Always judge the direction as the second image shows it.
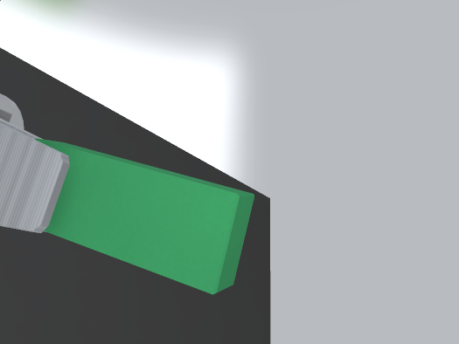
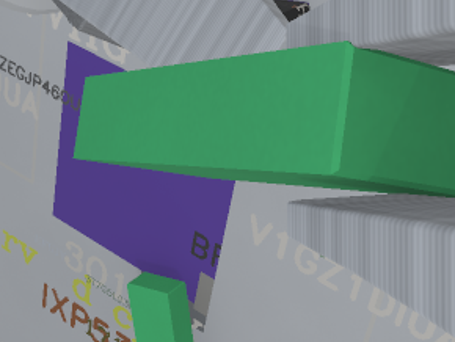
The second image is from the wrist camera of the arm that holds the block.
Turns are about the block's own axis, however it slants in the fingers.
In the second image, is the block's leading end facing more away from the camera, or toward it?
away
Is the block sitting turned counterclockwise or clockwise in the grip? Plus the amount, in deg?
9° clockwise
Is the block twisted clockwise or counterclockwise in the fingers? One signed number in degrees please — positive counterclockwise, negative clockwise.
-9
